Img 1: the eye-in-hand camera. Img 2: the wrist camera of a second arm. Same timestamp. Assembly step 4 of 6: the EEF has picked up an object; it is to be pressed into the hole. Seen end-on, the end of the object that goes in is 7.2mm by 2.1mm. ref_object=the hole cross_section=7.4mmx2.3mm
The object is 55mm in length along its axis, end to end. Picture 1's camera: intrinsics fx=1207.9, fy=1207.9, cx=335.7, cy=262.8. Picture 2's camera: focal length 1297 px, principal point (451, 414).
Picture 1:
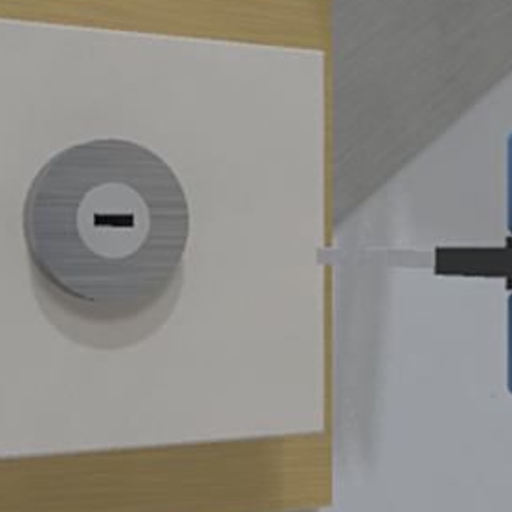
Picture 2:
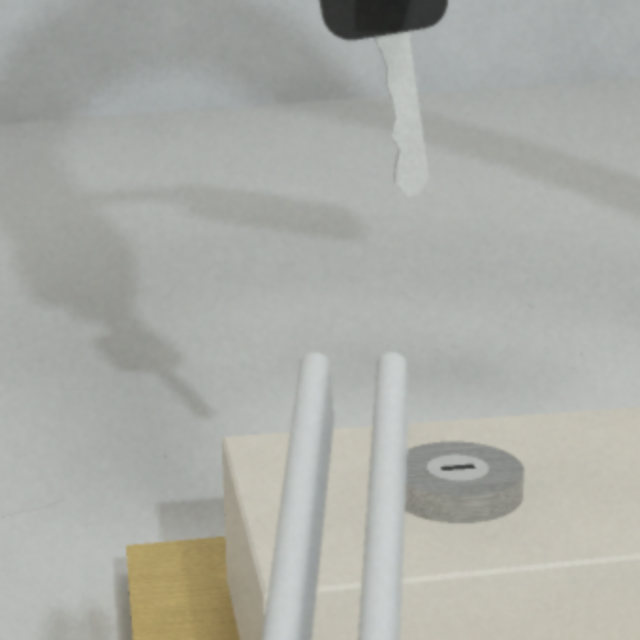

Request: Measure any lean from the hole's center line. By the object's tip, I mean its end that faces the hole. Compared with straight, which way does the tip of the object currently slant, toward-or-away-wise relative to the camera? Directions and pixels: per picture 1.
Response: Toward the camera
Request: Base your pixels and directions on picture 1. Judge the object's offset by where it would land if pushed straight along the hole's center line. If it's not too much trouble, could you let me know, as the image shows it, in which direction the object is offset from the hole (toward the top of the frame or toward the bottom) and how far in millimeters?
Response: Toward the bottom of the frame, 6.9 mm
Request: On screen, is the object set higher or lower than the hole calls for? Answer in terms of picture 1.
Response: lower
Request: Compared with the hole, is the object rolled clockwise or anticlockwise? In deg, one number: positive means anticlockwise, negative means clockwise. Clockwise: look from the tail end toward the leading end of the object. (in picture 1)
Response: 0
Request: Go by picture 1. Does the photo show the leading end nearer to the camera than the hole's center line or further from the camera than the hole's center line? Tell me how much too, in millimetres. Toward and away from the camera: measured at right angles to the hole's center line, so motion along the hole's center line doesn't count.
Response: further, 9.2 mm
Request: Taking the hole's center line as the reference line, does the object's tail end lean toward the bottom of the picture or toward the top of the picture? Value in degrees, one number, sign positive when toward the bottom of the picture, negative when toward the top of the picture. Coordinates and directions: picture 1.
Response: 2
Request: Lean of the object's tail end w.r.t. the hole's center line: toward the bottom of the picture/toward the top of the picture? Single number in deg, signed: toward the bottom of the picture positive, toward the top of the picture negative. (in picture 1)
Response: 2
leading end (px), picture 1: (323, 255)
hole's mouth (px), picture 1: (113, 220)
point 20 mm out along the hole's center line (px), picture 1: (156, 216)
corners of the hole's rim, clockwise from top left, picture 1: (93, 213), (133, 214), (133, 227), (93, 226)
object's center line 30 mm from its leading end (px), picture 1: (483, 260)
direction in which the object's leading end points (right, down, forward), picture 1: [-0.63, -0.02, 0.78]
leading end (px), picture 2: (412, 194)
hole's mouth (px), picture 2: (457, 467)
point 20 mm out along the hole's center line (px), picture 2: (461, 379)
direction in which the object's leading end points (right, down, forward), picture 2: [0.13, 0.91, 0.39]
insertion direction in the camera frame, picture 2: [-0.03, 0.93, 0.37]
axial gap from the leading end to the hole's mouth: 57.3 mm
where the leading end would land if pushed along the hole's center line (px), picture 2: (406, 459)
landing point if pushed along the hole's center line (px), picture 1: (165, 257)
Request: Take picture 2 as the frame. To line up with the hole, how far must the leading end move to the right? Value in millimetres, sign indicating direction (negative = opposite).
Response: 11.0
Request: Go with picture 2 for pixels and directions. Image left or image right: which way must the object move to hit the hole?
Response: Image right
